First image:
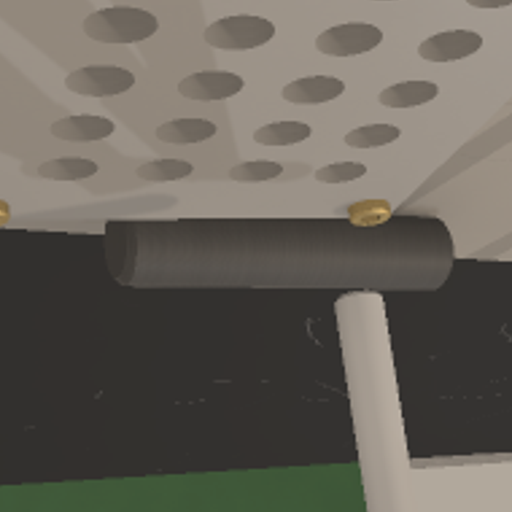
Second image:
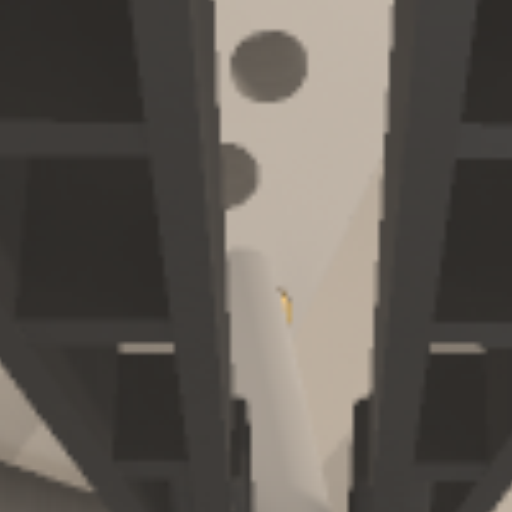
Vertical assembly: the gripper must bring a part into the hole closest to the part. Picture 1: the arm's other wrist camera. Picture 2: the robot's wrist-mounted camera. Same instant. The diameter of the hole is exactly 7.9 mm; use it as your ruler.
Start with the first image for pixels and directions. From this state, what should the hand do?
It's lined up and straight, so guide it straight in.
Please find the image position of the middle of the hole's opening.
(340,172)
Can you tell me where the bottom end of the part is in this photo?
(357,296)
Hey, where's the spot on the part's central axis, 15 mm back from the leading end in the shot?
(374,396)
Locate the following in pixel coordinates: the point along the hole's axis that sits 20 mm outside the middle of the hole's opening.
(361,304)
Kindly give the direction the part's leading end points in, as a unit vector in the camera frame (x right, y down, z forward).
[-0.16, -0.98, 0.09]
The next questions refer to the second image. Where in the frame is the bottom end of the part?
(239,275)
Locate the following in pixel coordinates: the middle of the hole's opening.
(221,176)
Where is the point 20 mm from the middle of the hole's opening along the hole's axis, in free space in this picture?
(243,283)
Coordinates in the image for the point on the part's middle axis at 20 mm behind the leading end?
(264,400)
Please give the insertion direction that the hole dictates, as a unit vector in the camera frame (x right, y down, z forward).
[-0.14, -0.66, 0.73]
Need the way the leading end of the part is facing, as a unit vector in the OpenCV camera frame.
[-0.14, -0.66, 0.73]
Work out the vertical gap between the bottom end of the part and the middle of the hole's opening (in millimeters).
19
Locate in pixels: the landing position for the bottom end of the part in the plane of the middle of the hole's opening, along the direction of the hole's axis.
(219,176)
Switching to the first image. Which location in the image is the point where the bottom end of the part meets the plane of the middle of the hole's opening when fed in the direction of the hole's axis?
(338,172)
